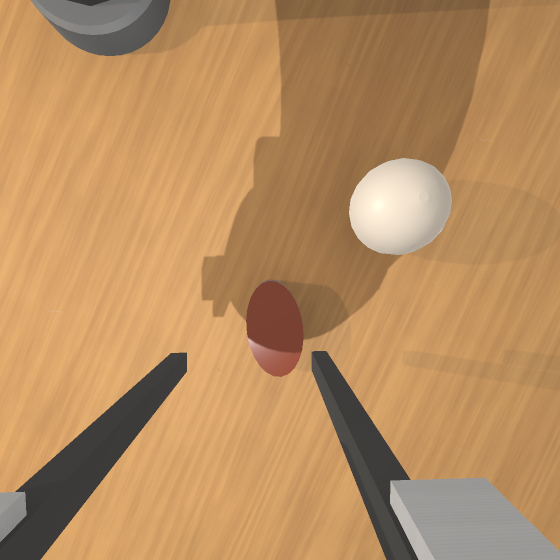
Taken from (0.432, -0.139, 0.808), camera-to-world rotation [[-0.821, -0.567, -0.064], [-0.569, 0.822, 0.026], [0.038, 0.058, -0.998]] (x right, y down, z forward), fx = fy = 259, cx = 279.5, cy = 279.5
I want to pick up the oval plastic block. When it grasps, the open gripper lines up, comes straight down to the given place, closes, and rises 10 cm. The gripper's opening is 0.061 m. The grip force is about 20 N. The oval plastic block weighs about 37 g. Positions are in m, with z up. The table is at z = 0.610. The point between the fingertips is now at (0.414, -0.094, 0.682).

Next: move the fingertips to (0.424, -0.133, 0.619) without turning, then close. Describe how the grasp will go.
A finger catches its edge, and pushes it aside.

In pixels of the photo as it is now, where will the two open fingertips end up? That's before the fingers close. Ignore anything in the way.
(232, 278) and (315, 278)
